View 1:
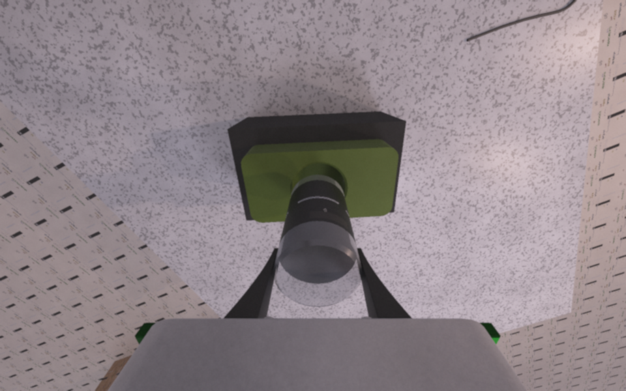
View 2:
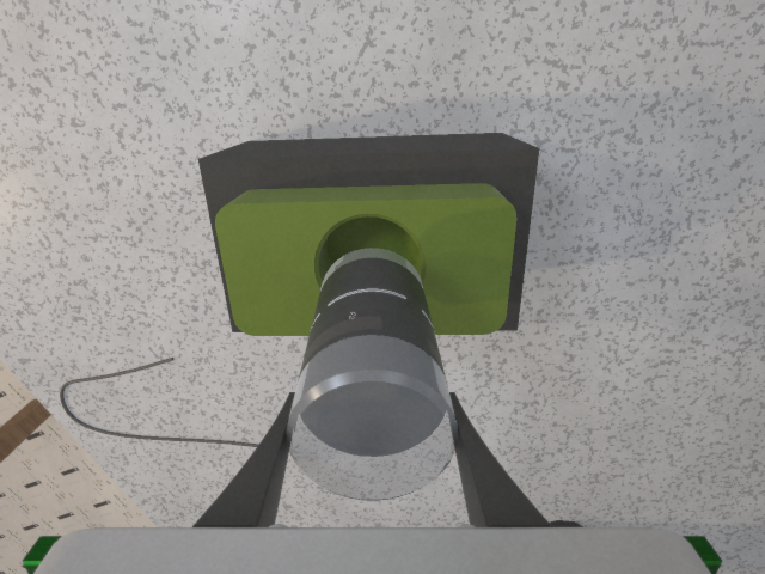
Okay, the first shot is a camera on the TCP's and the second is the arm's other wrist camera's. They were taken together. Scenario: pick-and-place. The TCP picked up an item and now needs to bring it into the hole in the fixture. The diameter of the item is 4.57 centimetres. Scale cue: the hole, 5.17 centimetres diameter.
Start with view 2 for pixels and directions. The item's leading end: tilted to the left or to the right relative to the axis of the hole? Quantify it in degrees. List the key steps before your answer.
Leading end at [372, 294]
50 mm back along its center line: [372, 357]
If it were straight, that would be at [365, 355]
The difference has a component of 7.0 px to the right
At about 2.88 px/mm, that's 7.0 / 2.88 = 2.4 mm
Its back end leans asin(2.4 / 50) = 3° that way, so its leading end points to the left
Answer: left, 3 deg
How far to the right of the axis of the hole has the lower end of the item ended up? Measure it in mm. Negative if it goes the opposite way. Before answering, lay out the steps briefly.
Leading end at [372, 294], hole at [369, 268]
Gap along the axis ≈ 24.4 mm
Pushed straight in, it lands at [374, 273]
Its miss has a component of 5.5 px to the right
Scale that way ≈ 2.01 px/mm
Offset = 5.5 / 2.01 = 2.7 mm
Answer: 2.7
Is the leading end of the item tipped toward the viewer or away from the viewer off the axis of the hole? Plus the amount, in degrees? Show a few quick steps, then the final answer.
Leading end at [372, 294]
50 mm back along its center line: [372, 357]
If it were straight, that would be at [365, 355]
The difference has a component of 0.7 px away from the viewer
At about 2.43 px/mm, that's 0.7 / 2.43 = 0.3 mm
Its back end leans asin(0.3 / 50) = 0° that way
Answer: 0 deg
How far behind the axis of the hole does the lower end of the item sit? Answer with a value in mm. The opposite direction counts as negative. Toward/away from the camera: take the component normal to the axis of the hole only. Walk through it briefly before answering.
View 2: leading end at [372, 294], hole at [369, 268]
View 1: leading end at [317, 198], hole at [319, 189]
Let g be the gap along the axis, d the offset away from view 2's camera, and s the offset to the right in view 2
s ≈ 2.7 mm
In view 2 it looks 11.2 mm out along the axis: 0.38 g + 0.93 d - 0.02 s = 11.2
In view 1 it looks 7.7 mm out along the axis: 0.42 g - 0.88 d - 0.21 s = 7.7
Solving: g = 24.3 mm, d = 2.2 mm
Answer: 2.2
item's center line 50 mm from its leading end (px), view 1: [317, 231]
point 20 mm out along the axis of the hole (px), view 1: [320, 199]
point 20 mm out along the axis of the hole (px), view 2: [367, 285]
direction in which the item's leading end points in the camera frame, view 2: [0.00, -0.44, 0.90]
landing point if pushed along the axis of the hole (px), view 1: [316, 187]
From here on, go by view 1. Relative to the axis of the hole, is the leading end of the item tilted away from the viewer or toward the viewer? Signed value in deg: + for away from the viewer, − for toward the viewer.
1
